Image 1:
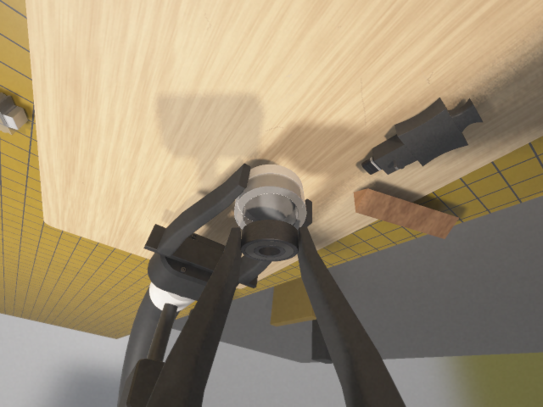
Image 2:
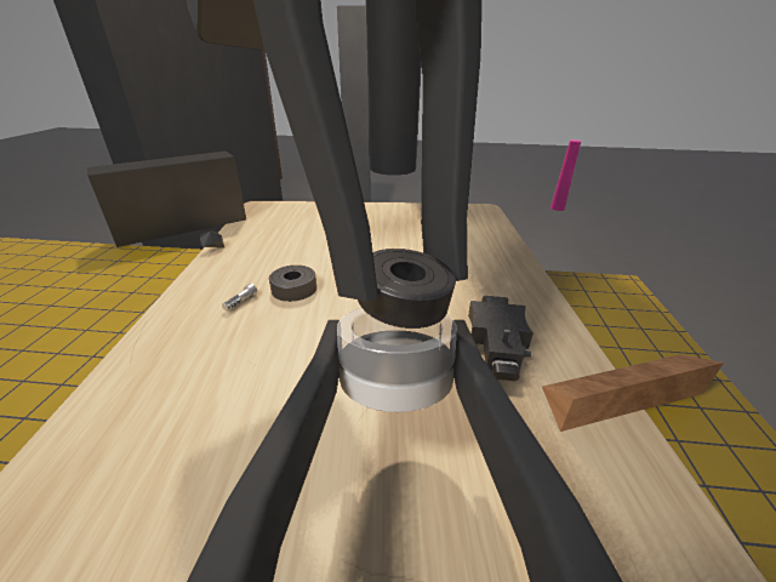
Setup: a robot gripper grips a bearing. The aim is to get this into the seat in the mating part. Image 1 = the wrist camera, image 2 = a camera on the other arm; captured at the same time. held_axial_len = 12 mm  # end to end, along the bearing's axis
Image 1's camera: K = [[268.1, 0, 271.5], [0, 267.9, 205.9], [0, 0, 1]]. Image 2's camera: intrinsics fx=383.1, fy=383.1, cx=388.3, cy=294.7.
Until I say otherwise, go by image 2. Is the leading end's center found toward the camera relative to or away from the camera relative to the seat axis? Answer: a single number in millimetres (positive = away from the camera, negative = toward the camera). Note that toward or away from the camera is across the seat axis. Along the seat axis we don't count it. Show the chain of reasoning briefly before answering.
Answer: Image 2: leading end at [402, 298], seat at [396, 323]
Image 1: leading end at [269, 233], seat at [270, 215]
Let g be the gap along the axis, d the offset away from image 2's camera, and s the offset to the right in image 2
s ≈ 2.1 mm
In image 2 it looks 9.0 mm out along the axis: 0.91 g + 0.41 d = 9.0
In image 1 it looks 10.7 mm out along the axis: 0.69 g - 0.58 d + 0.44 s = 10.7
Solving: g = 11.4 mm, d = -3.3 mm
Answer: -3.3
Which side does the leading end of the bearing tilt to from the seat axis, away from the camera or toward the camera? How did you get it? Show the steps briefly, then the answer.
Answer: If it were straight, the bearing would be seen about 70° from end-on
It's seen about 56° from end-on
Its rear end leans 70 - 56 = 14° toward the camera, so its leading end points away from the camera
Answer: Away
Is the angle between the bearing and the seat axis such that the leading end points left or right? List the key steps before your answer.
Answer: Leading end at [402, 298]
10 mm back along its center line: [407, 275]
If it were straight, that would be at [403, 272]
The difference has a component of 4.3 px right
At about 2.88 px/mm, that's 4.3 / 2.88 = 1.5 mm
Its rear end leans asin(1.5 / 10) = 9° that way, so its leading end points left
Answer: Left
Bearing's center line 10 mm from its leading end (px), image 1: [269, 248]
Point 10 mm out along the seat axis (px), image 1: [270, 226]
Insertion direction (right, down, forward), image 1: [-0.01, -0.66, 0.75]
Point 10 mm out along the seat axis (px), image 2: [396, 299]
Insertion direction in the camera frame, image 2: [0.00, 0.94, 0.34]
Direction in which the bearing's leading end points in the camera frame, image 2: [-0.14, 0.82, 0.56]
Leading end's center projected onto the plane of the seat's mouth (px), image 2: [402, 327]
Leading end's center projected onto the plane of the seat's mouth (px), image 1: [269, 219]
